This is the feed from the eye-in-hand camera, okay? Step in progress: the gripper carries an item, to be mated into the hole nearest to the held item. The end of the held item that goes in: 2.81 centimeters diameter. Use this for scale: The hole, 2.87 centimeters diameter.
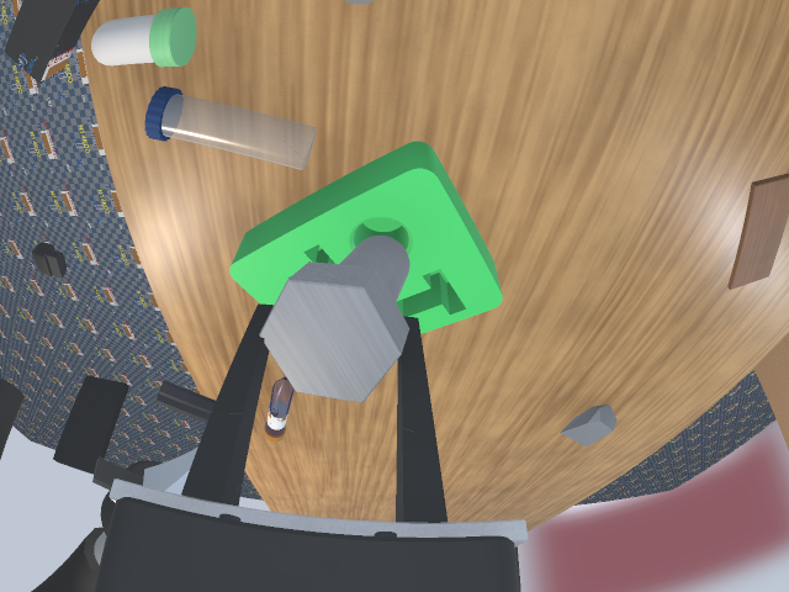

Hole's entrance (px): (381, 242)
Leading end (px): (380, 263)
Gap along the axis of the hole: 17.5 mm
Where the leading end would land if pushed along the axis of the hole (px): (382, 241)
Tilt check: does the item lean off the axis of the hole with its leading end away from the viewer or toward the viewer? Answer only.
Away
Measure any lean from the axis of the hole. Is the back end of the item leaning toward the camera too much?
Yes
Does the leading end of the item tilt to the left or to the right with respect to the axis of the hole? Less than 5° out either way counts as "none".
Right
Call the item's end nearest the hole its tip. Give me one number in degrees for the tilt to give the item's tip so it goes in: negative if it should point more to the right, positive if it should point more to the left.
+11°
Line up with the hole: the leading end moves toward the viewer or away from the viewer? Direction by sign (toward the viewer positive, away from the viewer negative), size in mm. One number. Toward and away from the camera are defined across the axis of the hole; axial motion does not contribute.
-1.1
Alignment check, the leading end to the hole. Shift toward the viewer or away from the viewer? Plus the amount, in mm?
Away, 1.1 mm
